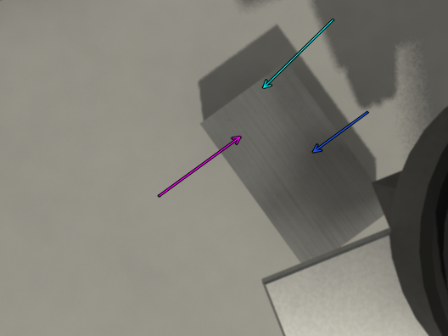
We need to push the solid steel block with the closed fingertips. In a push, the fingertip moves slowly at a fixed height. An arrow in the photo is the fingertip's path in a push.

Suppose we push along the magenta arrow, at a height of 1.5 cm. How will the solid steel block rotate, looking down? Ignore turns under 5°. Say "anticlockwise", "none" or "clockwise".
clockwise
